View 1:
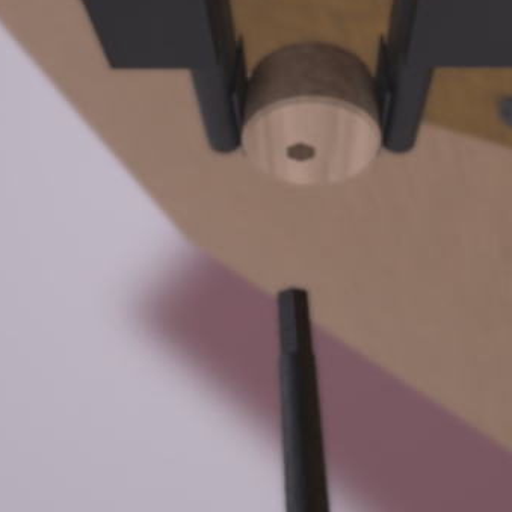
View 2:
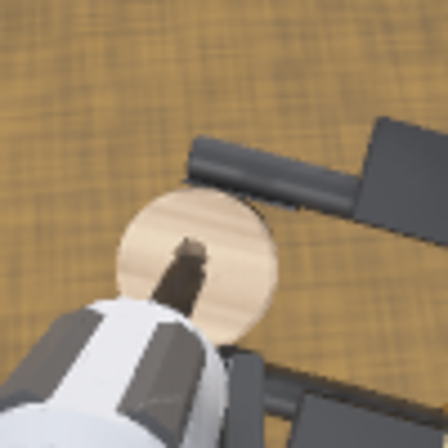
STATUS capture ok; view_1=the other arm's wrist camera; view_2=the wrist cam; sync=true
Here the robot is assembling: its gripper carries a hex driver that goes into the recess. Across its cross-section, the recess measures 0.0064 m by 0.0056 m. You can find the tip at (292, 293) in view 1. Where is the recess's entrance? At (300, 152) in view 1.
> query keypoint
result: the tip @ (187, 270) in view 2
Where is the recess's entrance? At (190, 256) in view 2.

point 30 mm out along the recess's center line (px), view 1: (298, 297)
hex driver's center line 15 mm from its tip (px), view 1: (299, 393)
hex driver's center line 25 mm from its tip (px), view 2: (170, 306)
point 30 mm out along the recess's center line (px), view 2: (178, 274)
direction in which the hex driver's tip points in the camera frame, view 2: [0.03, -0.32, 0.95]
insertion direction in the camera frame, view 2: [0.00, -0.24, 0.97]
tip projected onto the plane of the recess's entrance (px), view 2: (198, 252)
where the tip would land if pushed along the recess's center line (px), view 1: (295, 148)
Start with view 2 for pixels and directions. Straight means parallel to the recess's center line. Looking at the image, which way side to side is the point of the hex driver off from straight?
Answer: Right
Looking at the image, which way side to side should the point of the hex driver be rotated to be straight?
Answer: Left
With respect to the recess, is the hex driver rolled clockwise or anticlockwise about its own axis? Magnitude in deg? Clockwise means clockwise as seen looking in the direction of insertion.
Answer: 2 deg clockwise
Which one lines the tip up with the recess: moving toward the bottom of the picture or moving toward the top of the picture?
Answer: down
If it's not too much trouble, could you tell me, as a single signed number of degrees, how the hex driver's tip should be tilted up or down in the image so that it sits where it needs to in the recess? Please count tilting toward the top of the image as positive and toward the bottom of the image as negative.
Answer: -5°
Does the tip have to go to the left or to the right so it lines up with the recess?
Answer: left
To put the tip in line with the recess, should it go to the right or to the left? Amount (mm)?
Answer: 1.4 mm left
